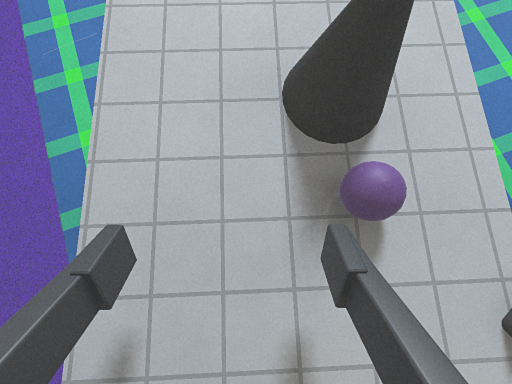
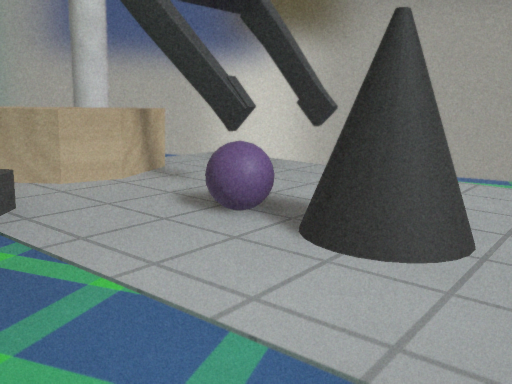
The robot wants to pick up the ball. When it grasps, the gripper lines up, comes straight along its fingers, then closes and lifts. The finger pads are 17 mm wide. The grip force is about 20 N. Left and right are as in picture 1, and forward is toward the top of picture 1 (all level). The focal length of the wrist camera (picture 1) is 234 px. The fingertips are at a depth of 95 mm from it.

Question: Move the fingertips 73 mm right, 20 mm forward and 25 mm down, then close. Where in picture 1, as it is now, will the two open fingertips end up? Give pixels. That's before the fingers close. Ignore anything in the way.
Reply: [297, 204] and [442, 203]

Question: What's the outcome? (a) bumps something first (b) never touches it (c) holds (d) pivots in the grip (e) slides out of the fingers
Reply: c

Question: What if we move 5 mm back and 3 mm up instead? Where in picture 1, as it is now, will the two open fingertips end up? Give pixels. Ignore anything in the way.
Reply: [125, 255] and [326, 254]

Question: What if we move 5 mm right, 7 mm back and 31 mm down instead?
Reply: [169, 256] and [317, 255]

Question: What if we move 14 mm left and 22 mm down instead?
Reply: [124, 243] and [282, 242]
